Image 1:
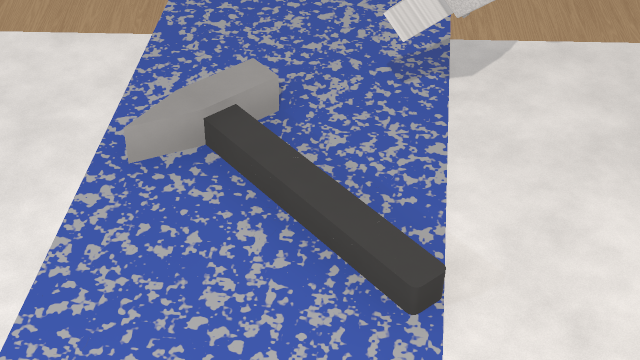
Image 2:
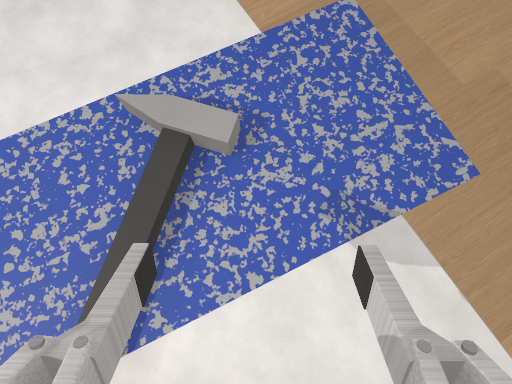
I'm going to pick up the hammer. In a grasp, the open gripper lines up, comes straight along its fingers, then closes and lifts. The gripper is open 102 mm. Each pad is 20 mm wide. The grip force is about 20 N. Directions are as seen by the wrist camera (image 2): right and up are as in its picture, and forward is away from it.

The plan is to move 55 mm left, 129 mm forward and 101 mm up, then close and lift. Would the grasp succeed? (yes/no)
no

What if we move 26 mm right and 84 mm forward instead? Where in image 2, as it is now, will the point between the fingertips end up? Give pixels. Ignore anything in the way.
(288, 236)

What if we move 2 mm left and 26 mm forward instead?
(251, 250)

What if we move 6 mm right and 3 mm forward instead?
(265, 258)

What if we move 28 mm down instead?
(254, 315)

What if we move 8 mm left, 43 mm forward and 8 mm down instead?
(242, 257)

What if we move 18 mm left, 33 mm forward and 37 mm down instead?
(225, 308)

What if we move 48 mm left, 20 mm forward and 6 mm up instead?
(170, 242)

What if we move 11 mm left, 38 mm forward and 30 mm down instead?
(237, 293)
